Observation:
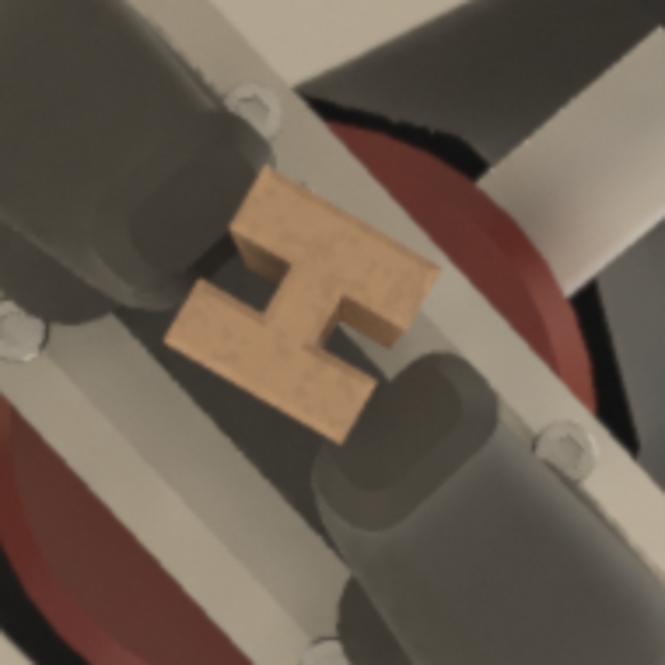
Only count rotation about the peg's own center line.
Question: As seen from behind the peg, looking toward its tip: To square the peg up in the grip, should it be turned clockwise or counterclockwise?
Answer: Counterclockwise
